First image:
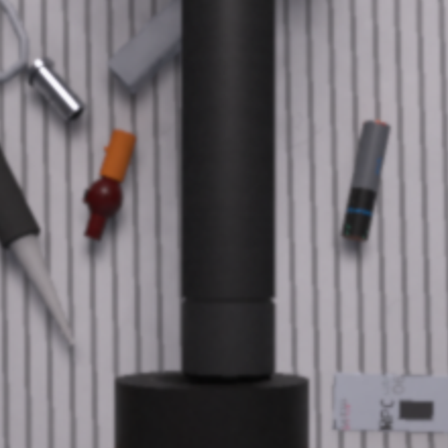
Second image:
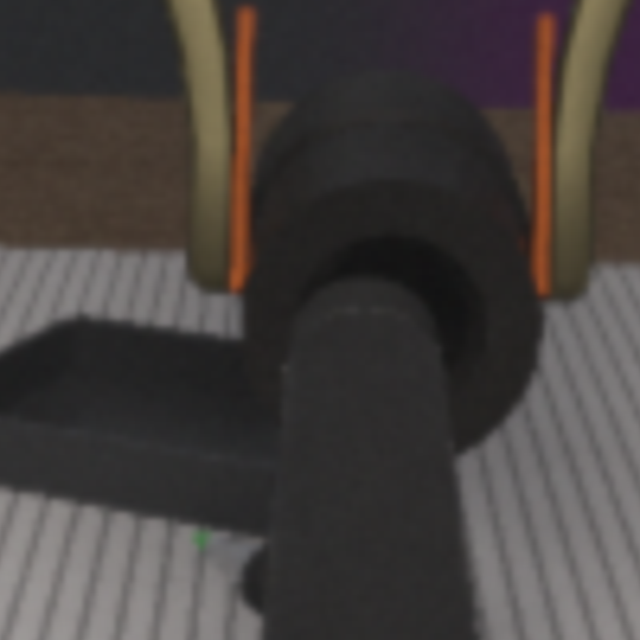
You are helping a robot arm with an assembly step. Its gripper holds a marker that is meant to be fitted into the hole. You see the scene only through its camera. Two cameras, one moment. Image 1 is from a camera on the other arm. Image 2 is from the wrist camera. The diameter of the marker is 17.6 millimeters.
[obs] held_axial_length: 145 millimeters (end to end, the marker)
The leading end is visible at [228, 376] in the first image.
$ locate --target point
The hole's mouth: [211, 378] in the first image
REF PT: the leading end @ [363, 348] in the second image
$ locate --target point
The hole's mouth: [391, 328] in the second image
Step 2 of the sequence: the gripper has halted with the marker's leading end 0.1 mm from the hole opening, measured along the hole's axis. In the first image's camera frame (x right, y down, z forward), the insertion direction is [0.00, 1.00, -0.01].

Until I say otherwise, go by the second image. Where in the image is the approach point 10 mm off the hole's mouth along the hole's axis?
[392, 353]
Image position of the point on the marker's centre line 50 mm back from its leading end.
[366, 497]
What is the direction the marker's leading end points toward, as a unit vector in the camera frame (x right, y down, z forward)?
[0.01, -0.32, 0.95]
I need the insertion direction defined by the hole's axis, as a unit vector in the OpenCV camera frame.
[0.01, -0.32, 0.95]
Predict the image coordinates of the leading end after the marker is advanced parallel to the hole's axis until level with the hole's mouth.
[363, 347]
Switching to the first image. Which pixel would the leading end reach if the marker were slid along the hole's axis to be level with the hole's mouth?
[228, 377]
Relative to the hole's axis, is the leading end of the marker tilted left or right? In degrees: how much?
0°
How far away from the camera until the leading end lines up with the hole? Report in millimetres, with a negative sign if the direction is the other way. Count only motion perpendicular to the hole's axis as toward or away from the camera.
-2.4
